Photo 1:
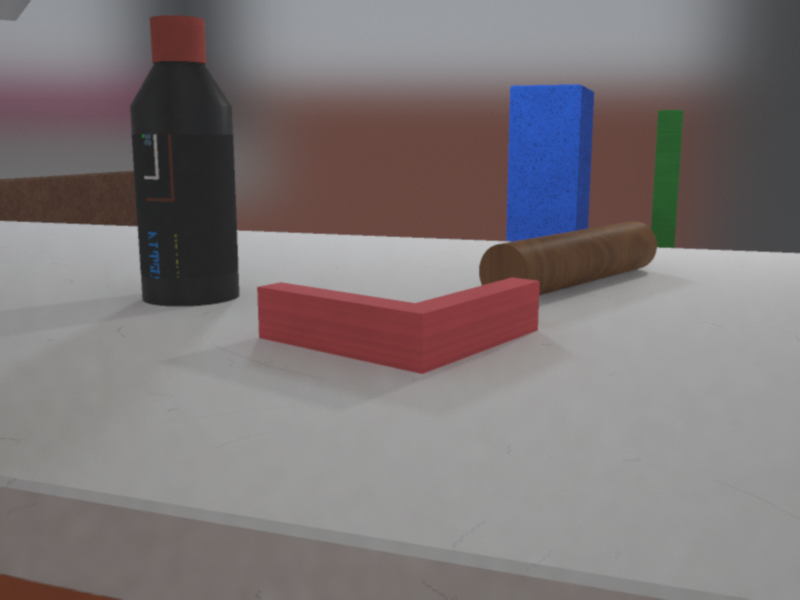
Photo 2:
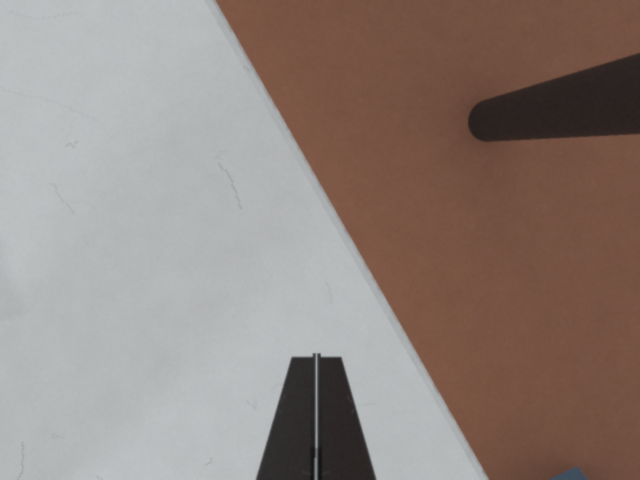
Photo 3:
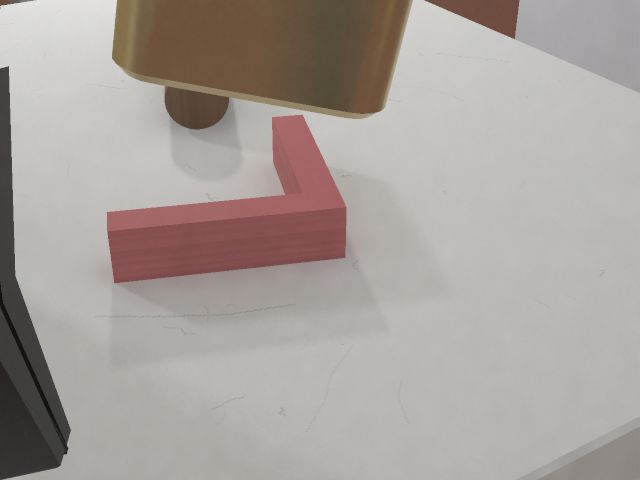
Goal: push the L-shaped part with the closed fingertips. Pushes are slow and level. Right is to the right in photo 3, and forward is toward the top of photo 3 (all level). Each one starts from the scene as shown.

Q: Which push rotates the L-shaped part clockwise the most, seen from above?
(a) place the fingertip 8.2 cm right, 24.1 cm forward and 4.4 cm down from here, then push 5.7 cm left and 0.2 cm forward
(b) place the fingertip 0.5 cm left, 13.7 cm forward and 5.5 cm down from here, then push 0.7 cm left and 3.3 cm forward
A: (b)

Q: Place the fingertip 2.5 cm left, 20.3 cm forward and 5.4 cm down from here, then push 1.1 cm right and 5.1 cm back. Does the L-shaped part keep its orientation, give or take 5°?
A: No

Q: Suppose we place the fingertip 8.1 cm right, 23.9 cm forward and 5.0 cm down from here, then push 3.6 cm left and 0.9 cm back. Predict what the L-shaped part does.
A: It slides, and turns counterclockwise by about 20° (seen from above).

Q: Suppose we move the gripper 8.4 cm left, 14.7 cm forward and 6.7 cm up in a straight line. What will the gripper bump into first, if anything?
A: Nothing

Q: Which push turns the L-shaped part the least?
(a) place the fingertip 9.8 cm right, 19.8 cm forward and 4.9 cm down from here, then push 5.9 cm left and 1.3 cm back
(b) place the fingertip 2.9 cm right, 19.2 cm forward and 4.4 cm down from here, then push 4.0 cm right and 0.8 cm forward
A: (b)

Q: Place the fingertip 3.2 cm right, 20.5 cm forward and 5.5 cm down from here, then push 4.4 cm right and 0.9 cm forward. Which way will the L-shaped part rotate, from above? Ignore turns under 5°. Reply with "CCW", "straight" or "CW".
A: CW

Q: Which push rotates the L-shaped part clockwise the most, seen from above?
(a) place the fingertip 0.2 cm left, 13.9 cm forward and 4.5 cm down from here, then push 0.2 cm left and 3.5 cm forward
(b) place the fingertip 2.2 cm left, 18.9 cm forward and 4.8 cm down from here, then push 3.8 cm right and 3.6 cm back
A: (a)

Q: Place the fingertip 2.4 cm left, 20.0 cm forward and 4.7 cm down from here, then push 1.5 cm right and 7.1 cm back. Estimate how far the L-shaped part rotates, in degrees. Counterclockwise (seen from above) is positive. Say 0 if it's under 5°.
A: 31

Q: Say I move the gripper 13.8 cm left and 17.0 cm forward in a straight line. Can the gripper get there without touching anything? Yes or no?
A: No

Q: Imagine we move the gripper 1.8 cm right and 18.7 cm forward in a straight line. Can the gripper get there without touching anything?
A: Yes.

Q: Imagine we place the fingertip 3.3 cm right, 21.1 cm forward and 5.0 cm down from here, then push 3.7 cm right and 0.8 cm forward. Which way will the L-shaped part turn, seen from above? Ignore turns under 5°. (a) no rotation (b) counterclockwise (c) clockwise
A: c

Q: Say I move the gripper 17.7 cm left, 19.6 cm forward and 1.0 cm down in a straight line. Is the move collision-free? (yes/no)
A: no

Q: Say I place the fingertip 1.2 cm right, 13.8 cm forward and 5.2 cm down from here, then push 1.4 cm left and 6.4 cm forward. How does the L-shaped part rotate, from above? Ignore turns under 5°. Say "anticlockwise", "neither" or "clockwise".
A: clockwise

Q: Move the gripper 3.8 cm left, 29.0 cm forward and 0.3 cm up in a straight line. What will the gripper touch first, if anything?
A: Nothing

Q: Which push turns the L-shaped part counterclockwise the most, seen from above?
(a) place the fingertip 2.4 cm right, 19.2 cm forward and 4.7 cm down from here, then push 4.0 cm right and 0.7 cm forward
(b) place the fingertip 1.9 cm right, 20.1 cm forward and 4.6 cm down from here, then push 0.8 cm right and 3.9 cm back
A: (b)
